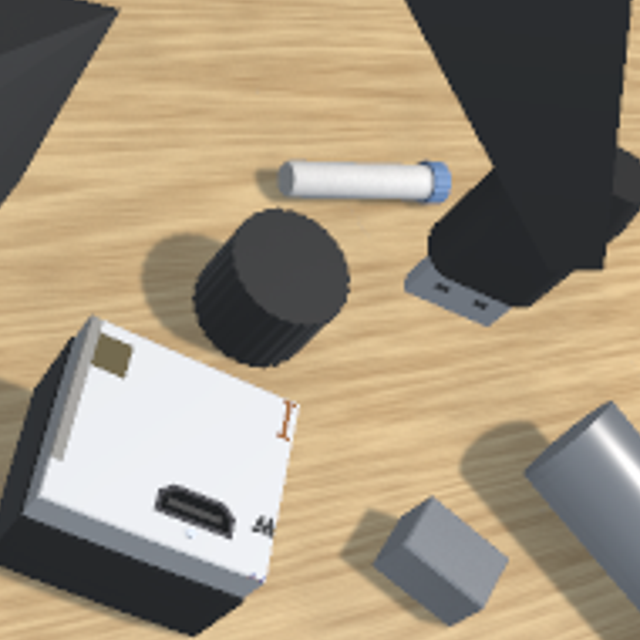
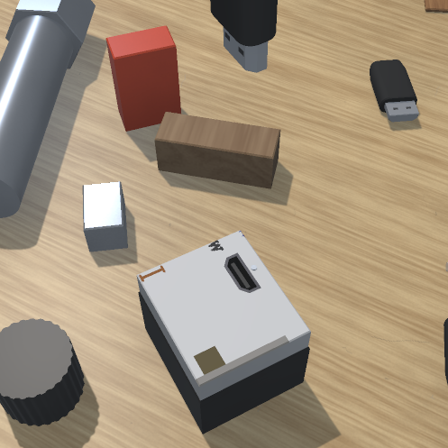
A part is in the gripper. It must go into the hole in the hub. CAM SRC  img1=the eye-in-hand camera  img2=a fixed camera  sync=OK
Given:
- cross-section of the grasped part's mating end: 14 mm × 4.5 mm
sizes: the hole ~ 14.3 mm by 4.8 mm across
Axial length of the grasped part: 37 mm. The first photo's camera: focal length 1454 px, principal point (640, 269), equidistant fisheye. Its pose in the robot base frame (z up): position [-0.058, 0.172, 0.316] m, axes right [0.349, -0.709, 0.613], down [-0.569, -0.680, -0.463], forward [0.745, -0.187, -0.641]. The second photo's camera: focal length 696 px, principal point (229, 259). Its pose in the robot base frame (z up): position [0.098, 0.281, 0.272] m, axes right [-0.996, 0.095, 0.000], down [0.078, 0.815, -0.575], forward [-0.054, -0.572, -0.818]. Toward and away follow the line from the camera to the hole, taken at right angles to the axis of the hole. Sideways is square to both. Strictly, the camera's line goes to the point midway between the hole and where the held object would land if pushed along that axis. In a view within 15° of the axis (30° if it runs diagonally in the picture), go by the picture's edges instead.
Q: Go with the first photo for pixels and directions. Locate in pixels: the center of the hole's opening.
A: (196, 509)
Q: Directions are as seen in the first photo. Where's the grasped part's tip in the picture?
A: (446, 297)
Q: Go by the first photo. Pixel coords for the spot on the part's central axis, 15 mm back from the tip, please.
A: (505, 245)
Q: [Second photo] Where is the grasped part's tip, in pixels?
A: (242, 55)
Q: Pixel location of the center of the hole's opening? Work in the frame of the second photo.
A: (240, 273)
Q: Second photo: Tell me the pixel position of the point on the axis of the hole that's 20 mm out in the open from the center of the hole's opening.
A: (241, 238)
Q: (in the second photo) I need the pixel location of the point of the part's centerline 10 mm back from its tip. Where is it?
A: (242, 18)
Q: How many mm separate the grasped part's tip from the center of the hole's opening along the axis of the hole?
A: 89 mm
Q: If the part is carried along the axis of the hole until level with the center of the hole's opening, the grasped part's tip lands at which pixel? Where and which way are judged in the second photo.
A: (238, 271)
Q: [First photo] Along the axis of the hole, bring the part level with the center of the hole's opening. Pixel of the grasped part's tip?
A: (201, 511)
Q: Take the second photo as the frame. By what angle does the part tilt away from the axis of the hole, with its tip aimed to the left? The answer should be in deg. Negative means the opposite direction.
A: -1
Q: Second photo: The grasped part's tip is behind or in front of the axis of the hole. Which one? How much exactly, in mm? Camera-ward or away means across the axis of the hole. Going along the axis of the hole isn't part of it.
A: behind, 1 mm
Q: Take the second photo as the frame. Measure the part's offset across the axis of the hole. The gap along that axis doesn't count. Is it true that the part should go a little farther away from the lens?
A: No
